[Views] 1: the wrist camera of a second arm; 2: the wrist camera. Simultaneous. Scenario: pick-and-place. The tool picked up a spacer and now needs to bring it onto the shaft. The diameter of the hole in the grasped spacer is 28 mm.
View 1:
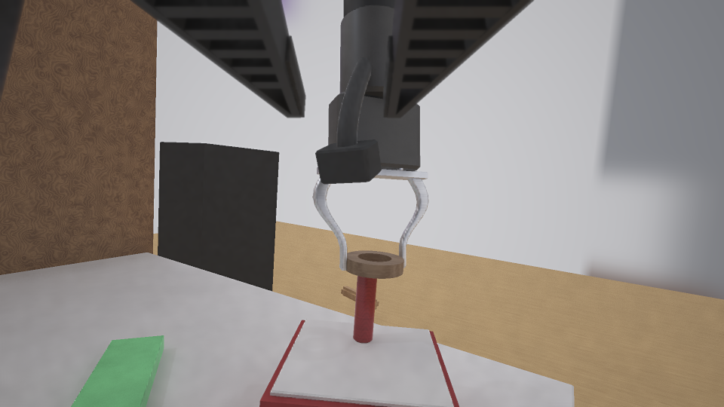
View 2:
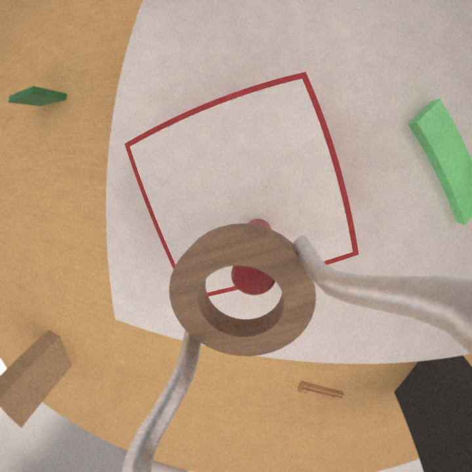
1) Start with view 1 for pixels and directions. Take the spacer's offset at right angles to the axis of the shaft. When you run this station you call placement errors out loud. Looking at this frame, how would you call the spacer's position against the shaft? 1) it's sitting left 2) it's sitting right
2

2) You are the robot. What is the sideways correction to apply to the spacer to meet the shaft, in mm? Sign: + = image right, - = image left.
-4.8 mm

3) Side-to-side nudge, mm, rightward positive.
-4.8 mm

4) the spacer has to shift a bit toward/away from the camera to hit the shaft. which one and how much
toward, 3.2 mm

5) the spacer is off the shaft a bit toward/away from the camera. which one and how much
away, 3.2 mm

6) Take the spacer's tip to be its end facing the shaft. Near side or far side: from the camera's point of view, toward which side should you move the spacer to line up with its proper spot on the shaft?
Near side
